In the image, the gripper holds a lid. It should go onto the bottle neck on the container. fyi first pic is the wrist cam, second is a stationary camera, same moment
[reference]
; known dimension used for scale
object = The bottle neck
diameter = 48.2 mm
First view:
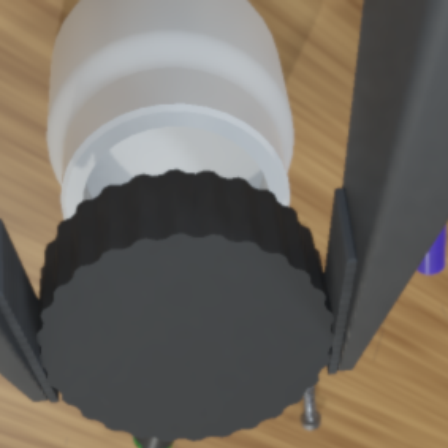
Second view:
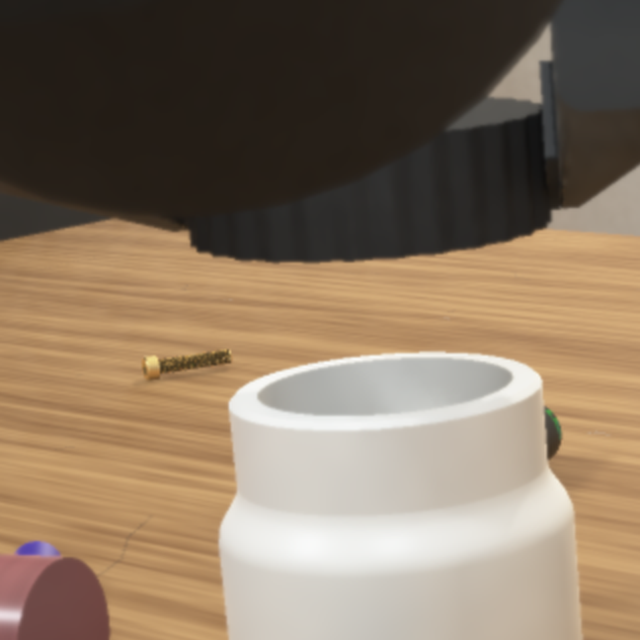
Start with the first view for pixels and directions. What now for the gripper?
It's lined up and straight, so slide it straight on.
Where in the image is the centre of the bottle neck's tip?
(177, 208)
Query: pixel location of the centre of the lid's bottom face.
(183, 286)
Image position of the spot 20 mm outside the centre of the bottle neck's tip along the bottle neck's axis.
(182, 271)
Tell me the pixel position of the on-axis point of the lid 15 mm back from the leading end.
(188, 341)
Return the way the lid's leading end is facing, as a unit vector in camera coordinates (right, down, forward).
[-0.12, -0.78, 0.62]
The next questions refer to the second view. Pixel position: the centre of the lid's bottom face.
(372, 230)
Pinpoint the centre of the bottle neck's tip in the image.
(385, 385)
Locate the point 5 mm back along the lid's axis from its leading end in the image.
(370, 198)
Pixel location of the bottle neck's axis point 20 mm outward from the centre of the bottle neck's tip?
(375, 257)
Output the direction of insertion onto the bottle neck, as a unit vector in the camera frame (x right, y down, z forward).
[0.05, 0.97, 0.26]
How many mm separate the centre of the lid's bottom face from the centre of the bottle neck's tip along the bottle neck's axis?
24.2 mm
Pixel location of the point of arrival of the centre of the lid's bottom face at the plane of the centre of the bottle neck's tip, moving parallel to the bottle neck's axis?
(385, 385)
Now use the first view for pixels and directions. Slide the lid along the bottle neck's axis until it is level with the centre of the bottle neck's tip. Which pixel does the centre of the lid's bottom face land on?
(177, 208)
